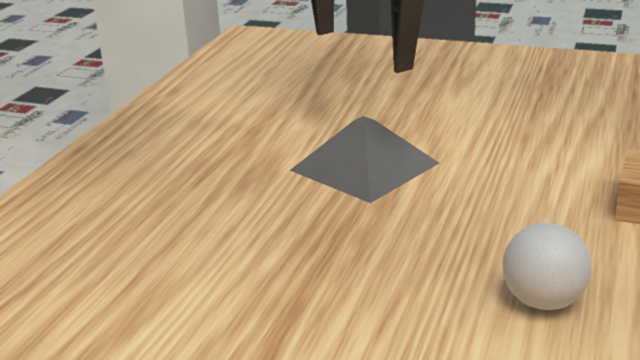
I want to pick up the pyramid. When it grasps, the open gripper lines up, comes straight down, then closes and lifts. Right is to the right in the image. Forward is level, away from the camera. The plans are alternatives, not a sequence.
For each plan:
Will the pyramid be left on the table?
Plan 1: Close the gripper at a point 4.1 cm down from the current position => Yes.
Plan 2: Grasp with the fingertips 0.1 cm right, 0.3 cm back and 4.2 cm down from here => Yes.
